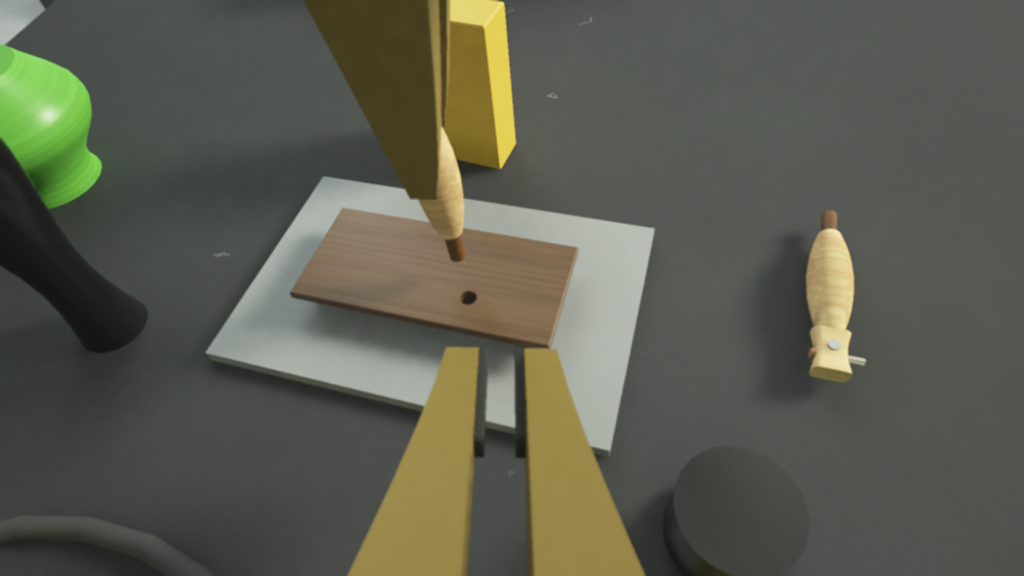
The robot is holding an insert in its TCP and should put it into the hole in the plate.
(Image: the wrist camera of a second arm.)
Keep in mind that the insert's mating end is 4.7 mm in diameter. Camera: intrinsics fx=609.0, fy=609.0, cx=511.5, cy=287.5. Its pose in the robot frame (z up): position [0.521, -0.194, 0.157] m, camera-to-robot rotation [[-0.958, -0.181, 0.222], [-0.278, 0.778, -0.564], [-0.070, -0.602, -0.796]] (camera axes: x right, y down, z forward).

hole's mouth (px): [468, 297]
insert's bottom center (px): [458, 257]
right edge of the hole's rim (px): [476, 296]
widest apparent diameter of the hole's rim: 17 px
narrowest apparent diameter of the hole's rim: 14 px
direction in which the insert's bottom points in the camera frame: [0.15, 0.71, 0.69]
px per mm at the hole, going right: 3.4
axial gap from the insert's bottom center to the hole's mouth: 0.0087 m
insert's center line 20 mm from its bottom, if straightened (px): [447, 208]
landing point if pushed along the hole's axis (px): [462, 275]
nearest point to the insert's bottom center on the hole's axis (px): [464, 279]
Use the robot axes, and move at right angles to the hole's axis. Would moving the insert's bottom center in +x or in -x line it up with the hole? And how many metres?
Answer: -x, 0.0046 m
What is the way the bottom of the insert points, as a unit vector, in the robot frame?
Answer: [-0.12, 0.12, -0.99]
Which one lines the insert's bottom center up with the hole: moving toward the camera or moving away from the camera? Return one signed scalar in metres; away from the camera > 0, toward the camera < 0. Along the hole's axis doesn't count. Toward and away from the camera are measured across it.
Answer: -0.0088
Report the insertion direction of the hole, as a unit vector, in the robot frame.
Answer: [0.00, 0.00, -1.00]
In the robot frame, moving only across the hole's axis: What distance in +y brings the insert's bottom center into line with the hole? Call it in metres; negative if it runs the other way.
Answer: +0.0075
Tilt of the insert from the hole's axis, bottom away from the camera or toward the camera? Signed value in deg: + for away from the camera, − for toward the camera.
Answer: -10
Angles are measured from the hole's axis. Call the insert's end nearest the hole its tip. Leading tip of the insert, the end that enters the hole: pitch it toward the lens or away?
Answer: Away
